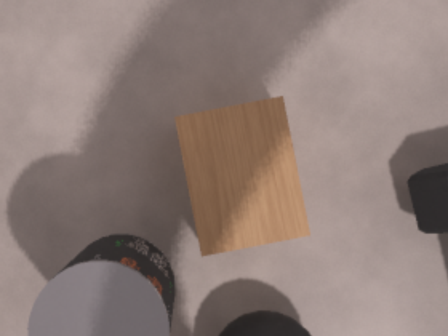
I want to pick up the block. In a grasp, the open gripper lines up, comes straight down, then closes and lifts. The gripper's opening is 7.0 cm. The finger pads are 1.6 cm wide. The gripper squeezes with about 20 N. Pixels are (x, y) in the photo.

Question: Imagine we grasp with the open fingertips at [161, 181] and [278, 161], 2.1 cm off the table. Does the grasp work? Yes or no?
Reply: No
